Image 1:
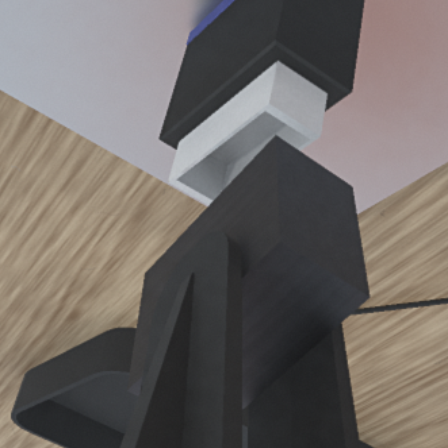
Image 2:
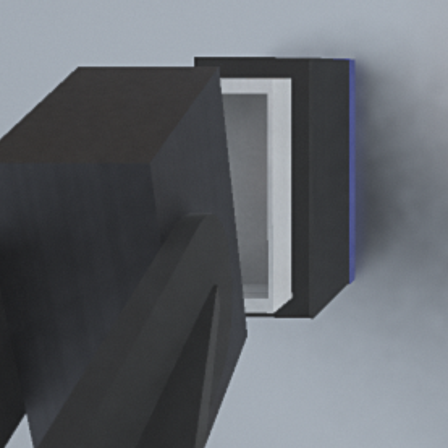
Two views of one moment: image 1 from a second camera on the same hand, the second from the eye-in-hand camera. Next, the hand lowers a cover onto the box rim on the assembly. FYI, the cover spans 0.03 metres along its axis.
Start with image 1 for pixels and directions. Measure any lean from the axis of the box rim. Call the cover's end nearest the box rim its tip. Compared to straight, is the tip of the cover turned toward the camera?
No

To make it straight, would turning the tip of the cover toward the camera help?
Yes

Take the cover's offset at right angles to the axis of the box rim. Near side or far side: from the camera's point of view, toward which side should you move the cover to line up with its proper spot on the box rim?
Near side

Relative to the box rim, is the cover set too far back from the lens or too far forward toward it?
Too far back from the lens, 2.2 mm.

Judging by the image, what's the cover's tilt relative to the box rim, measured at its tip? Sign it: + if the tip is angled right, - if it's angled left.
-7°

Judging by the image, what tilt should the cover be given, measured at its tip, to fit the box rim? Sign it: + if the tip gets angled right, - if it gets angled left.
7°
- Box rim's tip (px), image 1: [240, 160]
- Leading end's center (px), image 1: [245, 230]
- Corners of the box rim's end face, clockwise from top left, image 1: [167, 182], [268, 103], [320, 136], [215, 209]
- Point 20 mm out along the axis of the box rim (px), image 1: [221, 243]
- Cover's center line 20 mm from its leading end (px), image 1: [244, 302]
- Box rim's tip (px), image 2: [231, 196]
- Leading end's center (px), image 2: [168, 207]
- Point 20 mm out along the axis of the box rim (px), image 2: [185, 213]
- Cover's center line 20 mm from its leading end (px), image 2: [121, 282]
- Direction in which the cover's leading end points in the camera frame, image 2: [0.00, -0.39, 0.92]
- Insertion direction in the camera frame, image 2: [0.06, -0.06, 1.00]
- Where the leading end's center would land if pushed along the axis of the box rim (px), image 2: [202, 195]
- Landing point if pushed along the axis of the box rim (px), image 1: [257, 171]
